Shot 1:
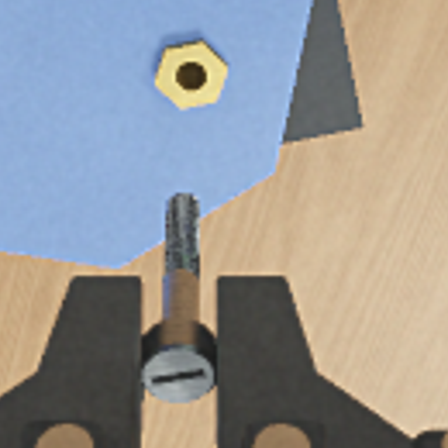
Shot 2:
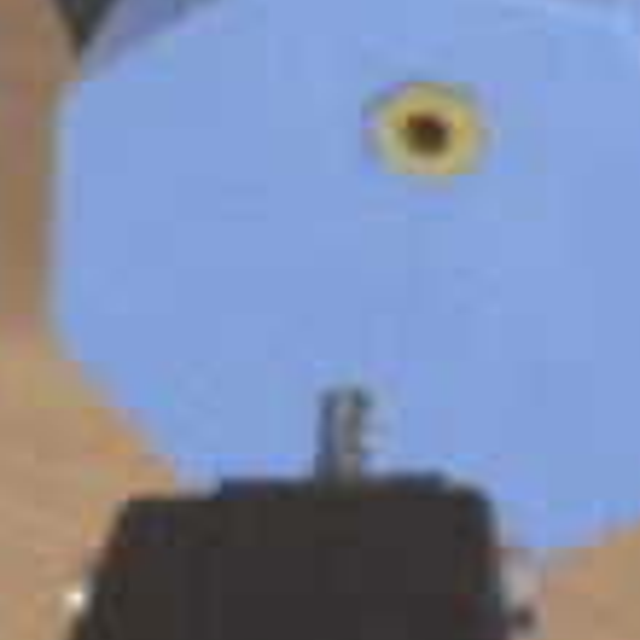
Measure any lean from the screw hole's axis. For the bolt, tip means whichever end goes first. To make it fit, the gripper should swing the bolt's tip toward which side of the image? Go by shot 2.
Right
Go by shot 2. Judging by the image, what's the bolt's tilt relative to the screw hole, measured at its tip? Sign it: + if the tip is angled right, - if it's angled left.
-7°
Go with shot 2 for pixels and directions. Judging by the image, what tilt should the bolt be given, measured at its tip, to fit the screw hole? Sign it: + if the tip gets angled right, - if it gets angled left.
7°
